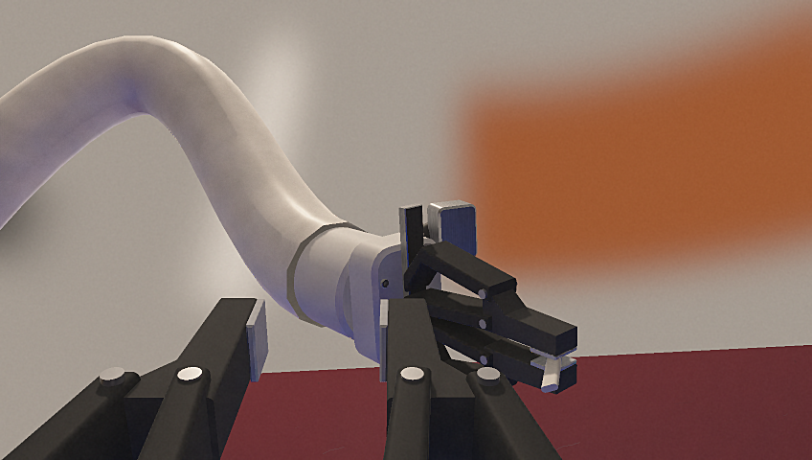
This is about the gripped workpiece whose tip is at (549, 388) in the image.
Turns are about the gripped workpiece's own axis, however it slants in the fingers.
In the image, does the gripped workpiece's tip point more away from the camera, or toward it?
toward

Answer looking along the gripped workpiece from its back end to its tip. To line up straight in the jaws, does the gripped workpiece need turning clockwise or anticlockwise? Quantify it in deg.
anticlockwise, 21.6 degrees

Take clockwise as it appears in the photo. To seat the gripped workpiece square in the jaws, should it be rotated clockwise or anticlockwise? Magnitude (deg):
clockwise, 21.6 degrees
